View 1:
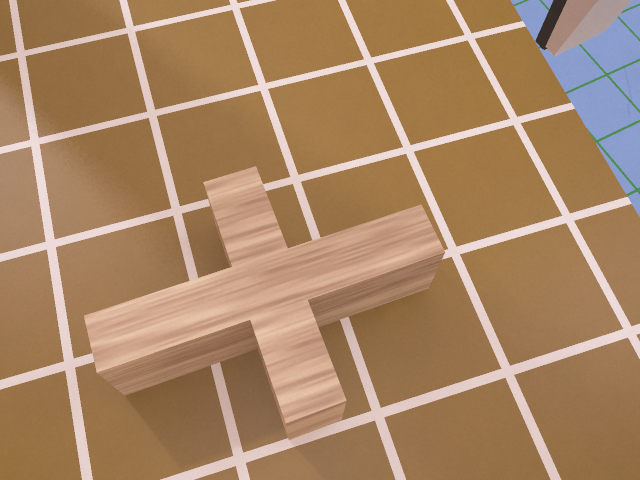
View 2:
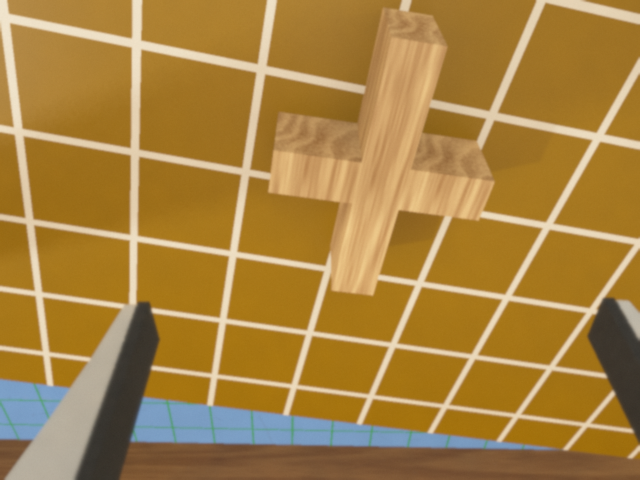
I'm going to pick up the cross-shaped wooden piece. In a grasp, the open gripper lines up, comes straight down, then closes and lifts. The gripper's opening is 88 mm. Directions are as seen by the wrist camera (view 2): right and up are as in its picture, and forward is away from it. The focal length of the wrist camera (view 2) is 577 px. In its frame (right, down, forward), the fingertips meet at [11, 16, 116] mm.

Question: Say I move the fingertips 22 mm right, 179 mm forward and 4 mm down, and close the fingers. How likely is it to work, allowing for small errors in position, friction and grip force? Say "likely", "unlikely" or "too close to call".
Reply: too close to call
